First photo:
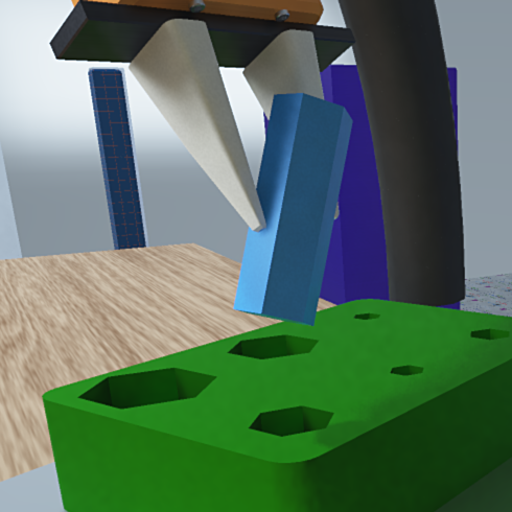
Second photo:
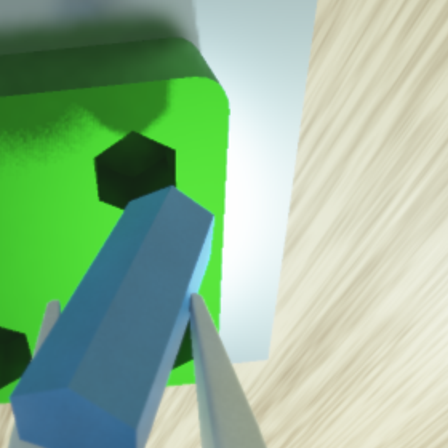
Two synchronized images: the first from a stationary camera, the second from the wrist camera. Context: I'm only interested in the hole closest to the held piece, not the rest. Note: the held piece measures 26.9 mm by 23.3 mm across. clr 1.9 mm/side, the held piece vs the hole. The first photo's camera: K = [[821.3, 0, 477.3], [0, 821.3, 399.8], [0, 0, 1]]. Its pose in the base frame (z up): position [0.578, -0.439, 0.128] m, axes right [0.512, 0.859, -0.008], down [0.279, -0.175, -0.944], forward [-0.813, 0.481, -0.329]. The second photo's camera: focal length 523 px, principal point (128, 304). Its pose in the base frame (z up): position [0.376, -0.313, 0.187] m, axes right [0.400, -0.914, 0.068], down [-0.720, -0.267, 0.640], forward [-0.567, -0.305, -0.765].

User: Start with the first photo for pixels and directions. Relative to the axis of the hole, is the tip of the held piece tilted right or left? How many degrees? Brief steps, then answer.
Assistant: Tip at (274, 317)
50 mm back along its center line: (302, 169)
If it were straight, that would be at (260, 161)
The difference has a component of 42.5 px right
At about 3.19 px/mm, that's 42.5 / 3.19 = 13.3 mm
Its rear end leans asin(13.3 / 50) = 15° that way, so its tip points left
Final answer: Left, 15 degrees
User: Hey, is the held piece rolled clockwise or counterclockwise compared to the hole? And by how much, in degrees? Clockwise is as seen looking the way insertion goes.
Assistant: Clockwise, 4 degrees
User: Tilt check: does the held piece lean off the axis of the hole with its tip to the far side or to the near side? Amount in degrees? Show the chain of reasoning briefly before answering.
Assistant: If it were straight, the held piece would be seen about 77° from end-on
It's seen about 92° from end-on
Its rear end leans 92 - 77 = 15° to the far side, so its tip points to the near side
Final answer: Near side, 15 degrees
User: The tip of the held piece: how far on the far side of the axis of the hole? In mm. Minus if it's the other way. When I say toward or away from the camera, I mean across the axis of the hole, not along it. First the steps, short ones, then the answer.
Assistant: The first photo: tip at (274, 317), hole at (292, 420)
The second photo: tip at (170, 229), hole at (136, 175)
Let g be the gap along the axis, d the offset away from the first photo's camera, and s the offset to the right in the first photo
s ≈ -2.9 mm
In the first photo it looks 34.4 mm out along the axis: 0.94 g + 0.34 d = 34.4
In the second photo it looks 6.7 mm across the axis (right is positive): -0.77 d - 0.64 s = 6.7
Solving: g = 38.9 mm, d = -6.3 mm
Final answer: -6.3
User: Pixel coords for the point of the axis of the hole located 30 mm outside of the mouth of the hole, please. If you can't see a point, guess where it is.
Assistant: (285, 338)
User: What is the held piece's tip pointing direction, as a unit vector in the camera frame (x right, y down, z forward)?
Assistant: [-0.19, 0.98, 0.02]
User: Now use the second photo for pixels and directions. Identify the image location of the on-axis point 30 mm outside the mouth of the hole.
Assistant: (144, 222)
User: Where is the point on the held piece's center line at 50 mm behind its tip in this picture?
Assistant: (111, 356)
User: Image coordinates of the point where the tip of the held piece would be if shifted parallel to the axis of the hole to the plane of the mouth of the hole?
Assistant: (154, 167)
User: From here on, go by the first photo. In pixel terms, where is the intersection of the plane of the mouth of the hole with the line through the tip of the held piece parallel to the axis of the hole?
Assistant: (284, 427)
